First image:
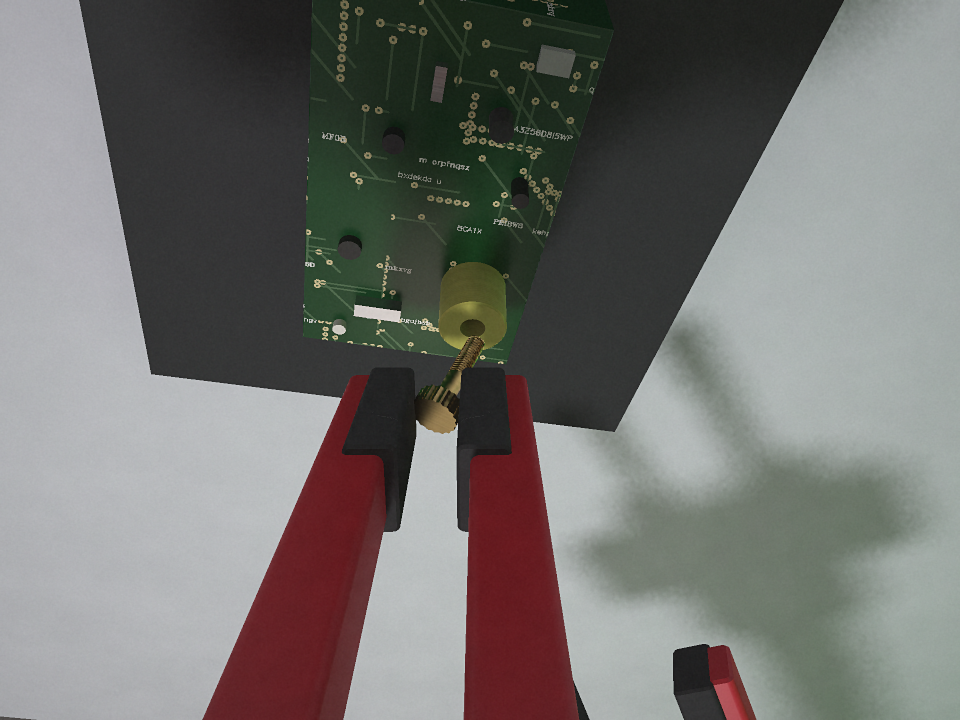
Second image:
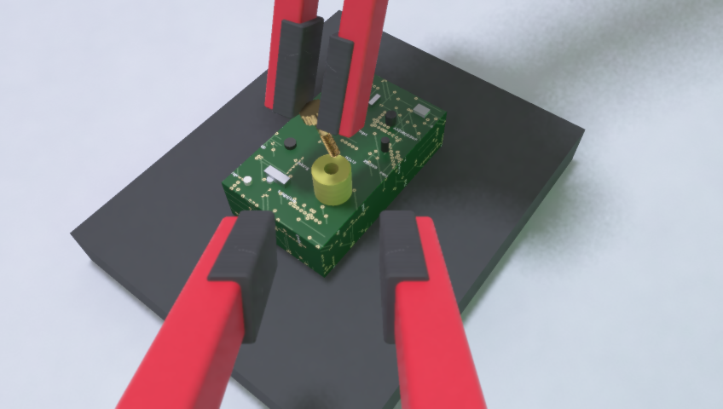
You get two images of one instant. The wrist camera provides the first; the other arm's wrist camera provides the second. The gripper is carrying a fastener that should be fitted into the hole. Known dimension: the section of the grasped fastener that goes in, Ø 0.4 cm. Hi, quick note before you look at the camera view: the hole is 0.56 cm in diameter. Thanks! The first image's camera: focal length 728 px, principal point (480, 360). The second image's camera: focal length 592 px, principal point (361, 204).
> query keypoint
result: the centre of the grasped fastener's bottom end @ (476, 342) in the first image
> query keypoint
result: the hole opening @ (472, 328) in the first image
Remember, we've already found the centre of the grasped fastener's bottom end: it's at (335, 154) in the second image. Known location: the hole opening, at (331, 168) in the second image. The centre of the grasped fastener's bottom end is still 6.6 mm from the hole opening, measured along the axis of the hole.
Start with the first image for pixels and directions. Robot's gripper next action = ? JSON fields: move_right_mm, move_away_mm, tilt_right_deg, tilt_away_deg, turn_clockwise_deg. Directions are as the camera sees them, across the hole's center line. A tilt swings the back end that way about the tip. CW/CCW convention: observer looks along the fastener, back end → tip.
{"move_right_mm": -0.9, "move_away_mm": 2.3, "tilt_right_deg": 22, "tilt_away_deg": 1, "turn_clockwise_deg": 0}
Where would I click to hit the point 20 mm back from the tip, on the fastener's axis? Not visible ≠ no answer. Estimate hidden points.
(437, 408)
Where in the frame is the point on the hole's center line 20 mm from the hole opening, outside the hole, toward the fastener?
(471, 397)
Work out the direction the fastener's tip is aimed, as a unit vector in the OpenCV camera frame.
[0.37, -0.66, 0.65]
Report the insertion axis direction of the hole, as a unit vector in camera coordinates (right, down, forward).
[0.00, -0.72, 0.69]
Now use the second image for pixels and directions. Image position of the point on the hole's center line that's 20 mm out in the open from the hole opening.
(327, 133)
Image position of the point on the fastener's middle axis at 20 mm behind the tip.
(314, 112)
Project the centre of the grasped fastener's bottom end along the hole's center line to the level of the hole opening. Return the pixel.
(336, 165)
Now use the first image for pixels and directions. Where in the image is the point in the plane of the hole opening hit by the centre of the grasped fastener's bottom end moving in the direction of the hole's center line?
(476, 320)
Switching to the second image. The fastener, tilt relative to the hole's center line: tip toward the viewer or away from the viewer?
Toward
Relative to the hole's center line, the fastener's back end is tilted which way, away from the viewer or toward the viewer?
Away
